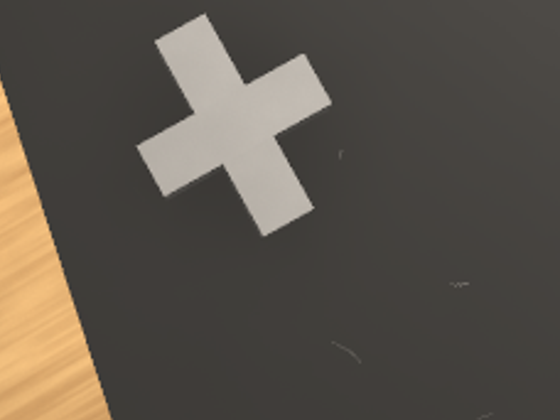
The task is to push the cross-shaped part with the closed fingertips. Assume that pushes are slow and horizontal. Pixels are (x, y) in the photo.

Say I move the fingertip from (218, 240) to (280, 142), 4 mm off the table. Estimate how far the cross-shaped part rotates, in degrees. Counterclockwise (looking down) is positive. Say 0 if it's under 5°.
32
